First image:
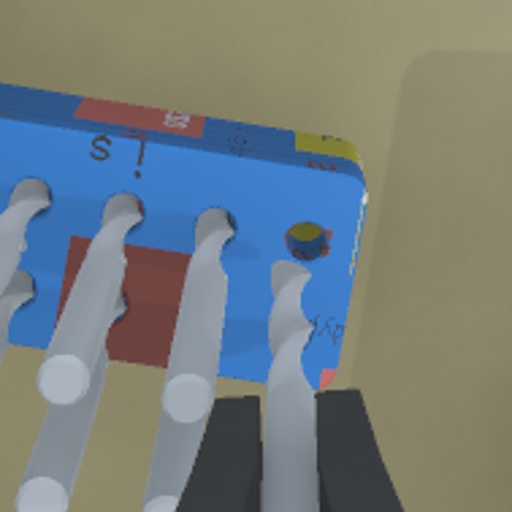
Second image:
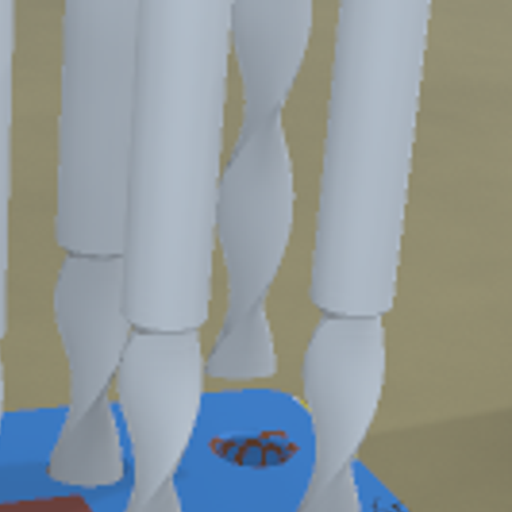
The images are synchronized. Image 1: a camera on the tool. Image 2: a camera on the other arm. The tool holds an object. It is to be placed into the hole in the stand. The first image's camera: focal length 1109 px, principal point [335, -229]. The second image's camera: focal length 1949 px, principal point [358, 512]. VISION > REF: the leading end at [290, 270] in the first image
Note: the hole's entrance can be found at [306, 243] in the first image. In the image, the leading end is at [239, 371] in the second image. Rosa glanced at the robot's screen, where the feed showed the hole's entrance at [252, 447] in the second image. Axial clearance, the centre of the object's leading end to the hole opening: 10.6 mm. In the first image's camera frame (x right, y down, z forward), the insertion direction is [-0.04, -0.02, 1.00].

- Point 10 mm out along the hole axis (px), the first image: [306, 264]
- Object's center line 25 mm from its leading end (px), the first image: [290, 334]
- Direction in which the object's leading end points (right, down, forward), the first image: [-0.04, -0.02, 1.00]
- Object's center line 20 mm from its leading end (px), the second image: [254, 200]
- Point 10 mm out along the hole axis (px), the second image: [259, 368]
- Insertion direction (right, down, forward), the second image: [-0.11, 0.88, 0.46]
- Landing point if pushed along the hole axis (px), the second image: [232, 456]
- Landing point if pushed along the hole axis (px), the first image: [290, 247]
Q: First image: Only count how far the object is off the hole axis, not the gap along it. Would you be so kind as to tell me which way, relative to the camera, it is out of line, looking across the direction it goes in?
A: Away from the camera
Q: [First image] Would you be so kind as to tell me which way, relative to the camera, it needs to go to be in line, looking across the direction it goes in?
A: Toward the camera
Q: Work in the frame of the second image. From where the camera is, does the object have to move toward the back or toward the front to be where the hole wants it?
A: back
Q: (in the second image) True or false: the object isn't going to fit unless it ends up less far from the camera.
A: False
